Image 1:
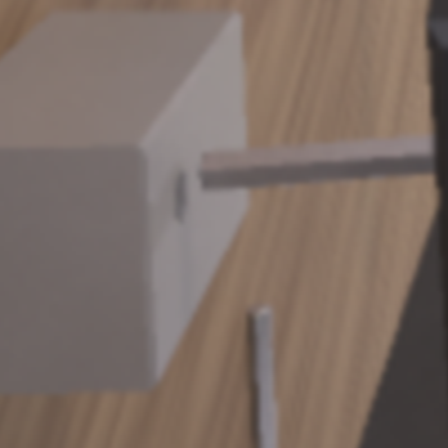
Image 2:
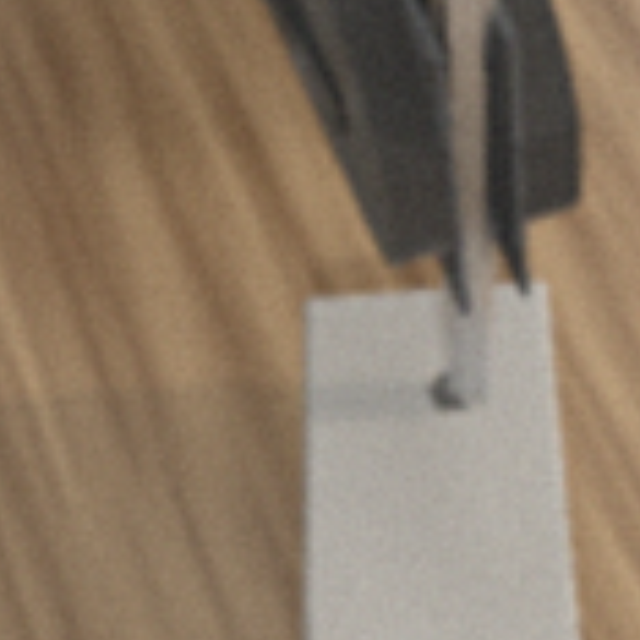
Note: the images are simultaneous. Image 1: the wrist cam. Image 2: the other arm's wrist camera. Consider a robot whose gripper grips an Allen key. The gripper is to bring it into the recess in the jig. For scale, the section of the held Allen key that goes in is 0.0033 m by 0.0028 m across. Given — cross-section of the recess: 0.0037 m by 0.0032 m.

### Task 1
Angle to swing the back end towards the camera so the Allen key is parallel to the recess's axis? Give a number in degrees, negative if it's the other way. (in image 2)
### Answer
-4
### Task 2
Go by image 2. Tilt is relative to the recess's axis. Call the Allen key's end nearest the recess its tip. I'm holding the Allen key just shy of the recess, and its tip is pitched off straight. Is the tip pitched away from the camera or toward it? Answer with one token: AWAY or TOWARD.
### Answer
AWAY
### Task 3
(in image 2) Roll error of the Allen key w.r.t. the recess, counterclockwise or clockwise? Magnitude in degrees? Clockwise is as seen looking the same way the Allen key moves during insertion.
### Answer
Hard to tell from this view: somewhere between 19° clockwise and 14° counterclockwise. I'd look again from closer, or from another side.
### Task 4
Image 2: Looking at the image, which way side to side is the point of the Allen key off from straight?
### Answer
Left
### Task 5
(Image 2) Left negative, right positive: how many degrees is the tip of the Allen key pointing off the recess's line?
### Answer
-2°
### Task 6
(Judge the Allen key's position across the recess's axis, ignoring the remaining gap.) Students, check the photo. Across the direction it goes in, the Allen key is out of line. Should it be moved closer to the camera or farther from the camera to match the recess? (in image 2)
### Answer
Farther
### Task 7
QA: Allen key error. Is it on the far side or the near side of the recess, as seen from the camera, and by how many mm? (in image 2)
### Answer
Near side, 1.0 mm
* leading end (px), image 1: (203, 171)
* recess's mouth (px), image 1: (181, 196)
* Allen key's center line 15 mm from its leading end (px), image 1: (404, 156)
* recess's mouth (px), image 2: (451, 388)
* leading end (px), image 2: (472, 388)
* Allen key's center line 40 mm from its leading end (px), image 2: (463, 57)
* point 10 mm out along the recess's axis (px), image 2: (442, 316)
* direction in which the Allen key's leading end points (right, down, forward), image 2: [-0.05, 0.50, 0.86]
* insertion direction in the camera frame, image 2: [0.00, 0.56, 0.83]
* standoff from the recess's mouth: 0.0015 m
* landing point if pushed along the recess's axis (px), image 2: (473, 398)
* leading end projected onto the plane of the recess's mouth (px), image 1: (183, 172)
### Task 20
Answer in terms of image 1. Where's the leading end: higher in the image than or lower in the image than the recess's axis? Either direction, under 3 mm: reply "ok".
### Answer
ok
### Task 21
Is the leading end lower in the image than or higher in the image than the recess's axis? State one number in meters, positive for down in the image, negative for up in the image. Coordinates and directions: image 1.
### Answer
-0.0018
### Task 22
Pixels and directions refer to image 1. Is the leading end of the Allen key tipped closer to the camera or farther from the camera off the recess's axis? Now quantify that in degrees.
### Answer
closer, 3°
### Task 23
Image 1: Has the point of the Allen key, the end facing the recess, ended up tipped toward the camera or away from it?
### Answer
Toward the camera
